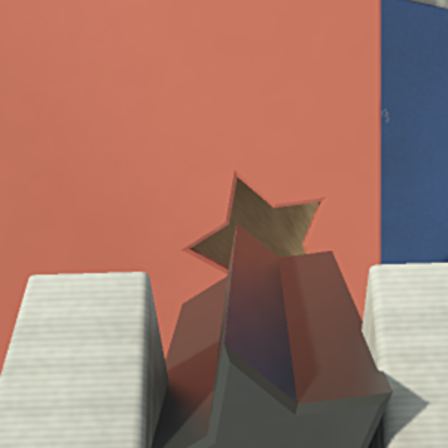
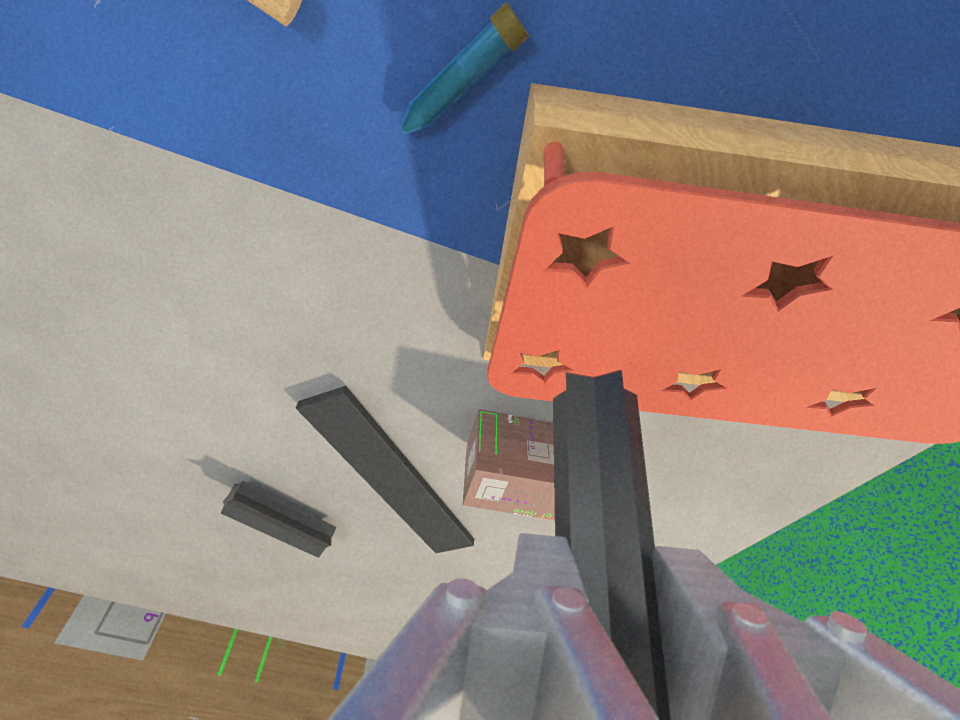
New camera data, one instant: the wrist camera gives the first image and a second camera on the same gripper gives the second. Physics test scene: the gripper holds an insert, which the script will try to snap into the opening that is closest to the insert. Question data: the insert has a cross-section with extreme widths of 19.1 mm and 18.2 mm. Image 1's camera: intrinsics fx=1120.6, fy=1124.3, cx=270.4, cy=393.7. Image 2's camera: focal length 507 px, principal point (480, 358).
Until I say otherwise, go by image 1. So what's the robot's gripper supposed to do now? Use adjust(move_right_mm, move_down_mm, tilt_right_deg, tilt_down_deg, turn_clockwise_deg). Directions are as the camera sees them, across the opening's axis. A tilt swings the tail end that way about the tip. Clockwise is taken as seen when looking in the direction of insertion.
adjust(0.1, -0.1, 0, 0, 0)
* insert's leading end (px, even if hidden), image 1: (265, 300)
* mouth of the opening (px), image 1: (262, 247)
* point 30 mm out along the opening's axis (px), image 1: (264, 283)
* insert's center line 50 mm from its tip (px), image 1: (271, 427)
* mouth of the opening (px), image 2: (585, 257)
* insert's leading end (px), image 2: (593, 387)
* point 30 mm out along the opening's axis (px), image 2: (591, 348)
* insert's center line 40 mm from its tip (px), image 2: (606, 575)
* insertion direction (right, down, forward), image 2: [0.07, -0.84, 0.54]
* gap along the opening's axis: 40.8 mm
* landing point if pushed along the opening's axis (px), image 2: (585, 257)
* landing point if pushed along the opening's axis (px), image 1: (262, 248)
